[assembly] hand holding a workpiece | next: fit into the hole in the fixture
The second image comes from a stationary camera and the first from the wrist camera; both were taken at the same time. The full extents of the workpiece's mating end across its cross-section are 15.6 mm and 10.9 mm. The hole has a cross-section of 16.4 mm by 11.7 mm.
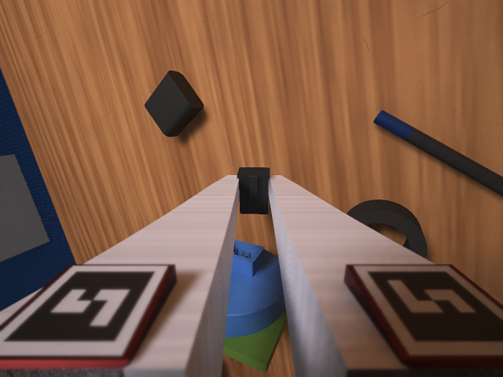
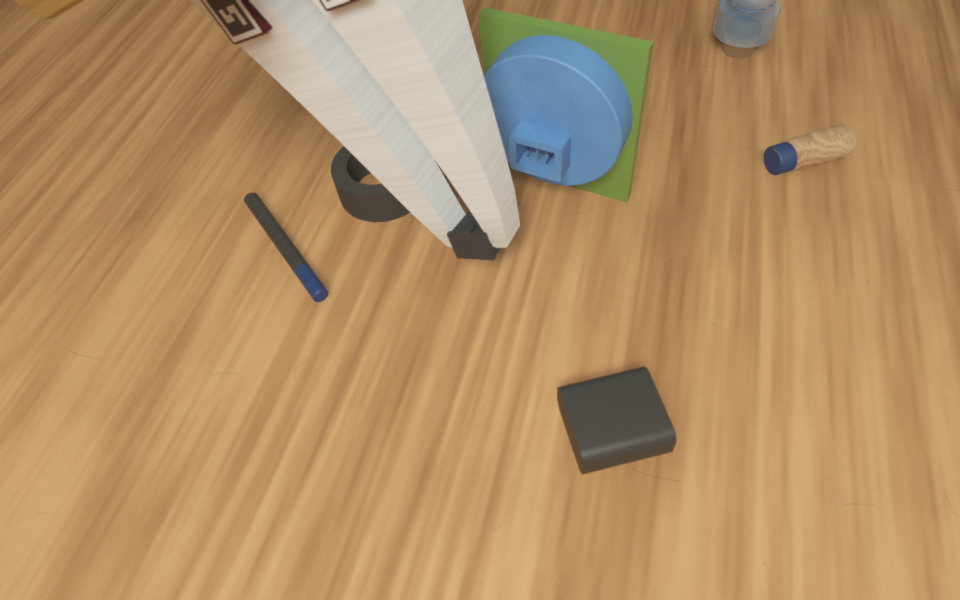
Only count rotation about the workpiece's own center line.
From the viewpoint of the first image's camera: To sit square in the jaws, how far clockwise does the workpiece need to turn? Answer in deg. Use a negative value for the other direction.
-4
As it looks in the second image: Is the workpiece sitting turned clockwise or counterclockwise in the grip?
clockwise
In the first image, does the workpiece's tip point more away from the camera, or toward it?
away
